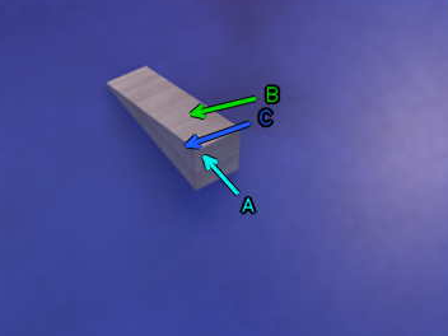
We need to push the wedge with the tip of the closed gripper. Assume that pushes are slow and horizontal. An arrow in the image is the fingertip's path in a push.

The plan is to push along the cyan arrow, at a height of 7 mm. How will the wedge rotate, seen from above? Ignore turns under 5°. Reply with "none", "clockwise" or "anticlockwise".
none
